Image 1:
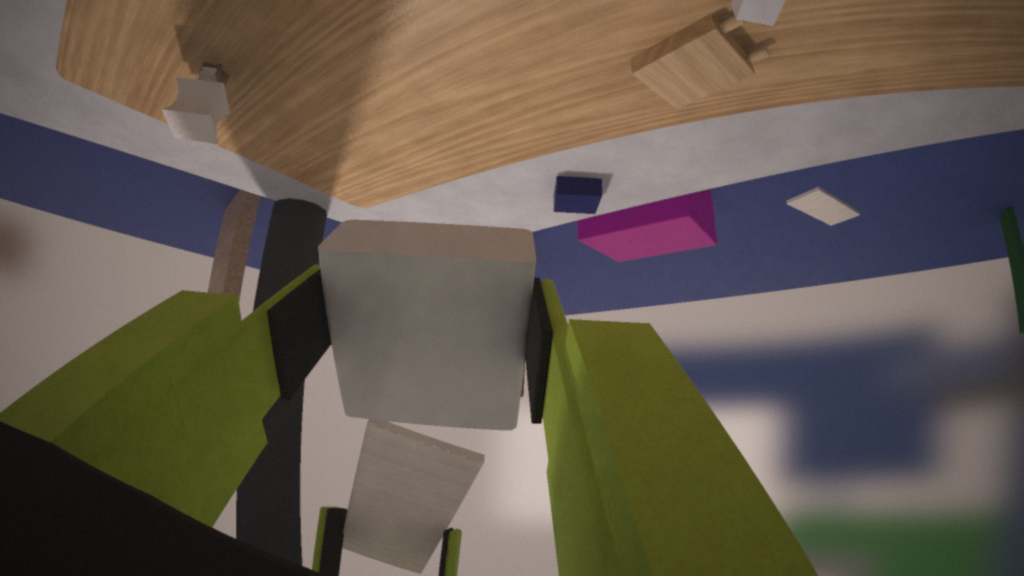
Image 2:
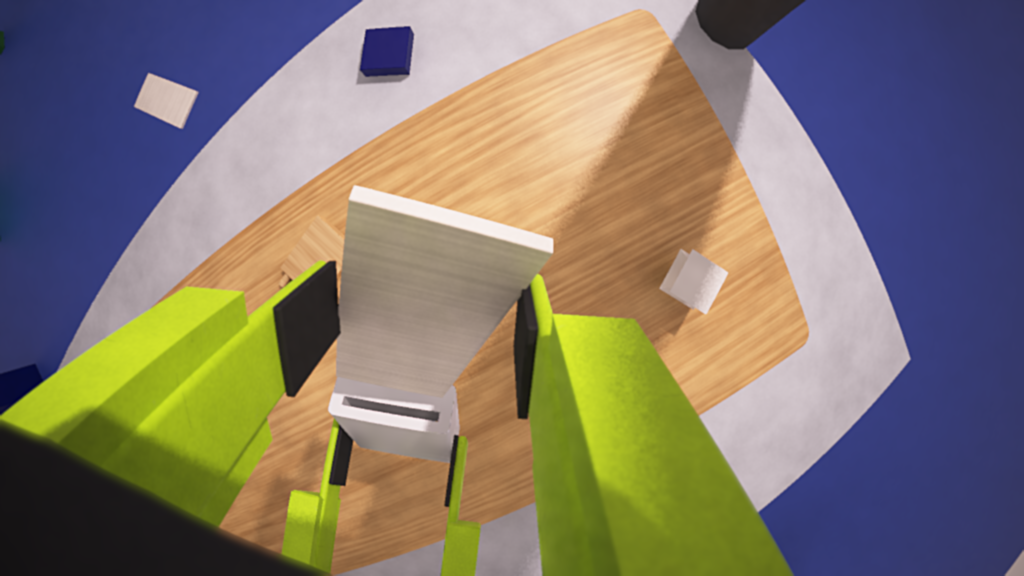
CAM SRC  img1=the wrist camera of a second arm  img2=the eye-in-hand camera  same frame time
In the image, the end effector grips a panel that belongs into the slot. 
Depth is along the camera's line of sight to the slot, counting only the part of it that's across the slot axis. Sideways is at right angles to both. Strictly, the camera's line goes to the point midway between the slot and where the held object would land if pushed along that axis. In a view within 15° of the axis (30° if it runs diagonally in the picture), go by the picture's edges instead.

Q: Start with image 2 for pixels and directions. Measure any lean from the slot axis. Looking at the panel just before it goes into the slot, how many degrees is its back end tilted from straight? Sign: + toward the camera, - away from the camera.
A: +11°

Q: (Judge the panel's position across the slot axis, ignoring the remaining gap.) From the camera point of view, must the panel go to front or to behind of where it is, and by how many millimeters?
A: To front, 2 mm

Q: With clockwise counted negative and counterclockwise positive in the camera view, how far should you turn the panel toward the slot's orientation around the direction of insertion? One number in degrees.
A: -4°

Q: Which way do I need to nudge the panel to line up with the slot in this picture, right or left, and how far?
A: Left, 4 mm

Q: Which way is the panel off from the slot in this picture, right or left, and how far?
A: Right, 4 mm

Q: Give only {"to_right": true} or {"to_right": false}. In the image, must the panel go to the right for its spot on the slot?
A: {"to_right": false}

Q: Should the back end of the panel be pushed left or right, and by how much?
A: Left, 13°
